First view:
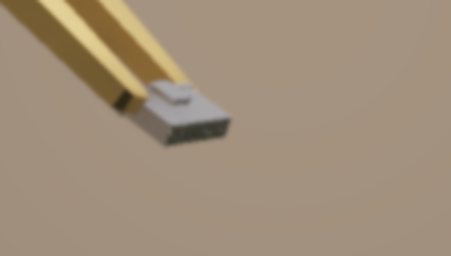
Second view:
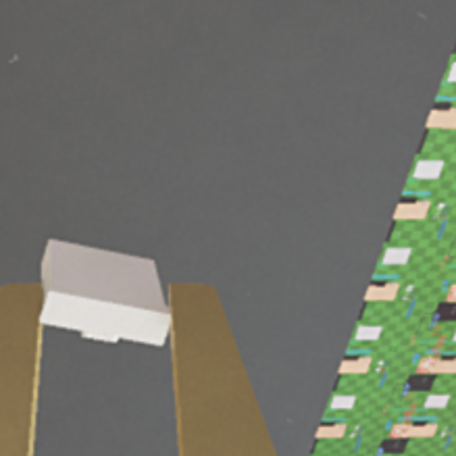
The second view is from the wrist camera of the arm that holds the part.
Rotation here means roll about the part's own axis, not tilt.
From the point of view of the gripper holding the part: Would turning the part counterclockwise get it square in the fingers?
Yes
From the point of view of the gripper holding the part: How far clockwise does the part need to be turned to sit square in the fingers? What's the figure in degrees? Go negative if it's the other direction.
-17
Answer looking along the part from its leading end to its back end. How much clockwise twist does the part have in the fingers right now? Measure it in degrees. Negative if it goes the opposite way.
-17
